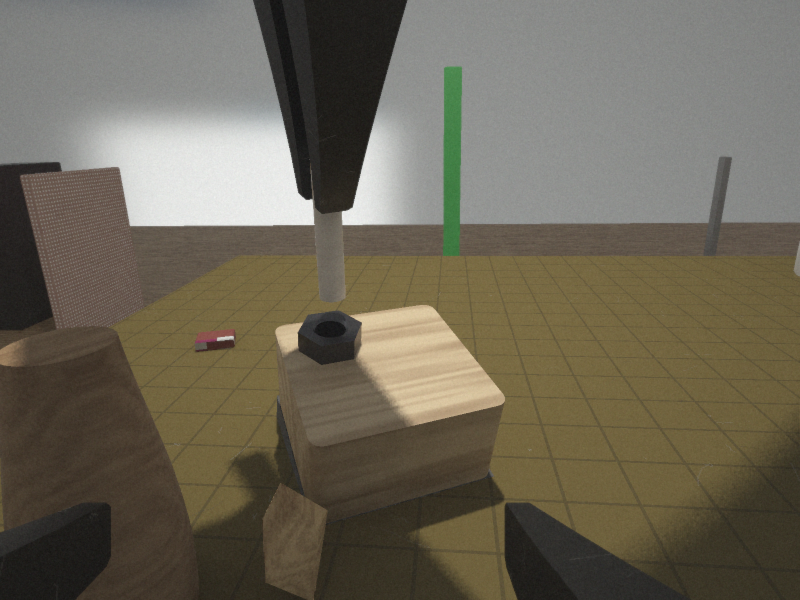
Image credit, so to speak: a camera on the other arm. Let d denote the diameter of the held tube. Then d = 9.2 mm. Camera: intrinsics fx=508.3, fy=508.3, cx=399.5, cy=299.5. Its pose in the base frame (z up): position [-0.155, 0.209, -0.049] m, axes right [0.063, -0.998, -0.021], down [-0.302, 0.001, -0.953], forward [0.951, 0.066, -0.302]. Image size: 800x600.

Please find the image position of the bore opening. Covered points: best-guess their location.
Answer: (330,327)
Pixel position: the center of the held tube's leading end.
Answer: (332,296)
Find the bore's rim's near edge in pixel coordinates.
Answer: (330,336)
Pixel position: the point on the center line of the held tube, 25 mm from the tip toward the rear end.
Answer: (328,228)
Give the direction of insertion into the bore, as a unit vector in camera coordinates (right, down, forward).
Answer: [-0.07, 0.86, 0.51]
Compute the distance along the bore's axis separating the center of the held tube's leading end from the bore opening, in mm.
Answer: 7.7 mm
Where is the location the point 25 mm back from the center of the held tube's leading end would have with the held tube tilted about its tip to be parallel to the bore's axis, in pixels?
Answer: (332,231)
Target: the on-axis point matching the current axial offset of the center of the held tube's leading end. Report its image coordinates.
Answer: (330,308)
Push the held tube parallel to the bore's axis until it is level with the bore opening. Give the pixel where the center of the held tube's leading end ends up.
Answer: (332,315)
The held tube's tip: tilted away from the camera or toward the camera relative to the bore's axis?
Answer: Toward
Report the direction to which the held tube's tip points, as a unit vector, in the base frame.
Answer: [0.13, 0.03, -0.99]
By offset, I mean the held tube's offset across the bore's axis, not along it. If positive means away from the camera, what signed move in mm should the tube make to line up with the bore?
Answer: -7.8 mm
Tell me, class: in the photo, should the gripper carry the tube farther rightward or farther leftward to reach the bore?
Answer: It should carry it farther leftward.
